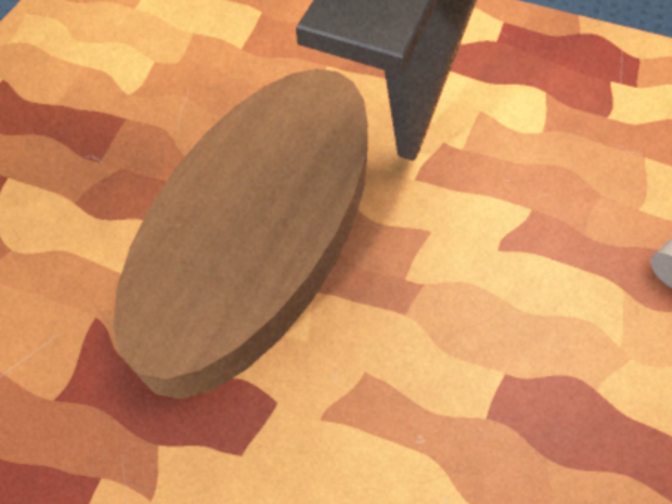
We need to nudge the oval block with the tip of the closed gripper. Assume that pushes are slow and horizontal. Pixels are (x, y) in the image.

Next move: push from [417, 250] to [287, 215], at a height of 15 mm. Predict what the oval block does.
It slides along with almost no turn.
